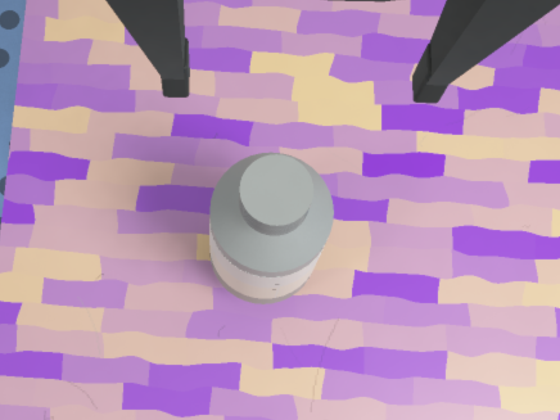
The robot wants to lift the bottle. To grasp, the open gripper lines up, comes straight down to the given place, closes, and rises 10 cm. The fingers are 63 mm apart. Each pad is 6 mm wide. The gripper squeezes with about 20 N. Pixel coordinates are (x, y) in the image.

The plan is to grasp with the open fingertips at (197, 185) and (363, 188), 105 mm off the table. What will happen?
It's held firmly, and lifts cleanly.
